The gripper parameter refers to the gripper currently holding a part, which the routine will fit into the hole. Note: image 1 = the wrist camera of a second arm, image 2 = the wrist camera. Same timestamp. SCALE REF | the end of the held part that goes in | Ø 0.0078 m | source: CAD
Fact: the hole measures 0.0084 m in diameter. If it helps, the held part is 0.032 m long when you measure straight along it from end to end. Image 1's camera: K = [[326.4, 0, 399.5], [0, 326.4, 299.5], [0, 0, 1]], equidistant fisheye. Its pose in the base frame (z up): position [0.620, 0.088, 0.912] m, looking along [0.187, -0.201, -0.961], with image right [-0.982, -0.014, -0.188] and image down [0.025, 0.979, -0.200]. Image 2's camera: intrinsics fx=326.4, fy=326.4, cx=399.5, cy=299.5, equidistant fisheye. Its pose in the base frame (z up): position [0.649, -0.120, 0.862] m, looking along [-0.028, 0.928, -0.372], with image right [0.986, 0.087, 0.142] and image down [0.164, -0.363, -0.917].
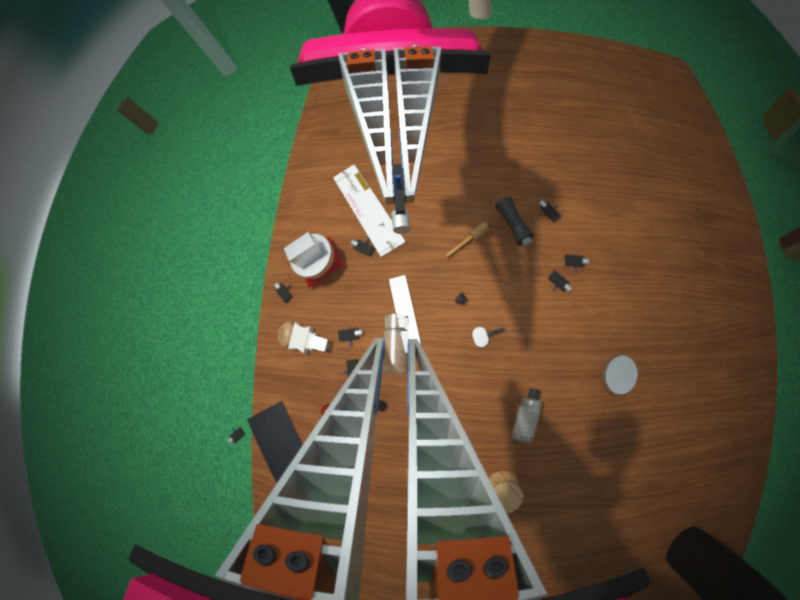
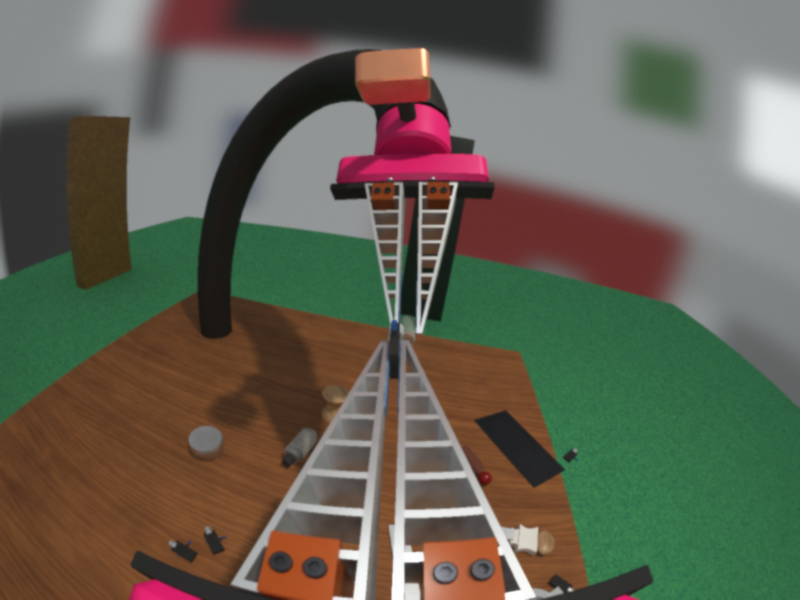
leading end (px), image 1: (401, 230)
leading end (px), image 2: (396, 328)
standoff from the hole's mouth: 32 mm
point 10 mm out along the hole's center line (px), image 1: (397, 296)
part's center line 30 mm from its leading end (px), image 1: (398, 176)

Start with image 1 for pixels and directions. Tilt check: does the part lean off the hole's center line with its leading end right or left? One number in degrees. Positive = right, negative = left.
4
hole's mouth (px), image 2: (405, 341)

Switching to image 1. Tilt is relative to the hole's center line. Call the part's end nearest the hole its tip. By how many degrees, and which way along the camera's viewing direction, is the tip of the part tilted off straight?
4° toward the camera
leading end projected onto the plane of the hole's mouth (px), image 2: (401, 302)
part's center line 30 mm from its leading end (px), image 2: (394, 364)

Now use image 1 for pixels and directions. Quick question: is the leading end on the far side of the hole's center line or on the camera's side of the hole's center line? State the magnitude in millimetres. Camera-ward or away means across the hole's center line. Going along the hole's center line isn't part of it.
camera's side, 27 mm
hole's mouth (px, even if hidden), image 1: (396, 316)
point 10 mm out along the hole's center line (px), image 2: (404, 349)
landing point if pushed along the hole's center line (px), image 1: (399, 303)

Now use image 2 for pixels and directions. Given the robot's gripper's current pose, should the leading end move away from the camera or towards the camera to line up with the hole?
away
